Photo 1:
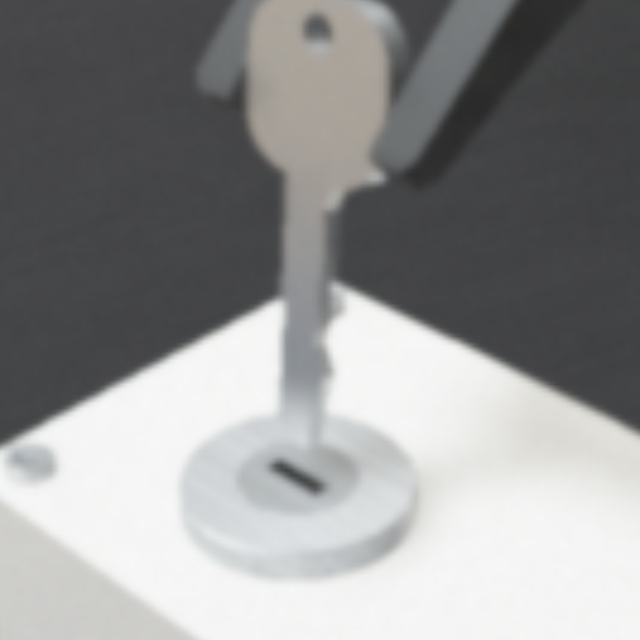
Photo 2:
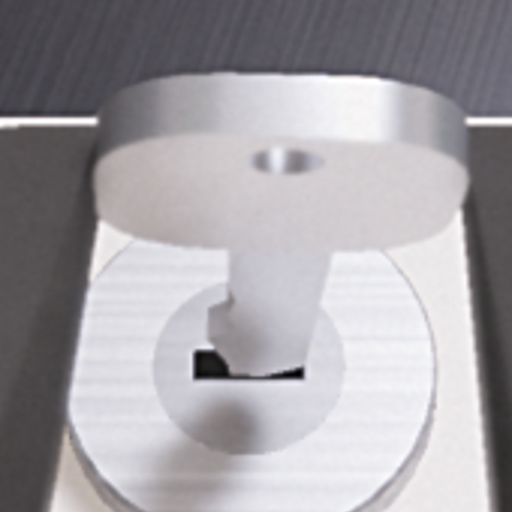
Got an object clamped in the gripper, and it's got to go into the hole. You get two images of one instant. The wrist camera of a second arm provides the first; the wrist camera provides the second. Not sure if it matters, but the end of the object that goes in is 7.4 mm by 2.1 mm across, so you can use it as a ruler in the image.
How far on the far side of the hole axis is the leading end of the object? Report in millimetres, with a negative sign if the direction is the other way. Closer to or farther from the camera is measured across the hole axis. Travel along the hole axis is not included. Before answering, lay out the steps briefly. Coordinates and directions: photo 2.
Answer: Photo 2: tip at (247, 360), hole at (249, 365)
Photo 1: tip at (306, 443), hole at (297, 477)
Let g be the gap along the axis, d the offset away from photo 2's camera, and s the offset to the right in photo 2
s ≈ -0.1 mm
In photo 2 it looks 0.3 mm out along the axis: 0.42 g + 0.91 d = 0.3
In photo 1 it looks 3.6 mm out along the axis: 0.79 g - 0.45 d + 0.4 s = 3.6
Solving: g = 3.8 mm, d = -1.4 mm
Answer: -1.4
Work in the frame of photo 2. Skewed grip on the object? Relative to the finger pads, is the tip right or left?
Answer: left
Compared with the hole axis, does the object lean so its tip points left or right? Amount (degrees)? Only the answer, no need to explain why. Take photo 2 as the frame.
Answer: left, 3°
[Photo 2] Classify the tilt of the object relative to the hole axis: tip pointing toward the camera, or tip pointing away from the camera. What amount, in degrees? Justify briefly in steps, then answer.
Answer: Tip at (247, 360)
30 mm back along its center line: (270, 225)
If it were straight, that would be at (231, 139)
The difference has a component of 83.7 px toward the camera
At about 15.49 px/mm, that's 83.7 / 15.49 = 5.4 mm
Its back end leans asin(5.4 / 30) = 10° that way, so its tip points away from the camera
Answer: away, 10°
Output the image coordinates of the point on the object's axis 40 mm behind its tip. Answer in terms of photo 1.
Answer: (326, 82)
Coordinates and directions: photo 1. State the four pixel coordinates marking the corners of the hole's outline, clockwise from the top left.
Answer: (264, 467), (280, 457), (331, 487), (315, 497)
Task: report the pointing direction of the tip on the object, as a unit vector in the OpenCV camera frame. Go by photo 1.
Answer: [-0.04, 0.91, 0.41]
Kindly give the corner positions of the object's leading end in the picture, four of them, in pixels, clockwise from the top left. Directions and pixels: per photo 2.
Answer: (231, 344), (264, 345), (263, 376), (230, 375)
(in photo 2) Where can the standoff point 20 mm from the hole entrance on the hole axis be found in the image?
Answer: (239, 230)
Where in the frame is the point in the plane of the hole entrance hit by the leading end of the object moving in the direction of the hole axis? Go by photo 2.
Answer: (249, 383)
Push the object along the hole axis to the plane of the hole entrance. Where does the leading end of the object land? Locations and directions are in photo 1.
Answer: (306, 471)
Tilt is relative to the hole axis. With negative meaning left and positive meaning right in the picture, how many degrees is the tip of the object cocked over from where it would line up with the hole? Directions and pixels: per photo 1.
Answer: -4°
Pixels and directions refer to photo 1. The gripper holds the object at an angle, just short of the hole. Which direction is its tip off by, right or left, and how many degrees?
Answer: Left, 4 degrees
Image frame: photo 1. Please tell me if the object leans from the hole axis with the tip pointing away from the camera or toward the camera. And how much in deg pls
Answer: toward, 10°
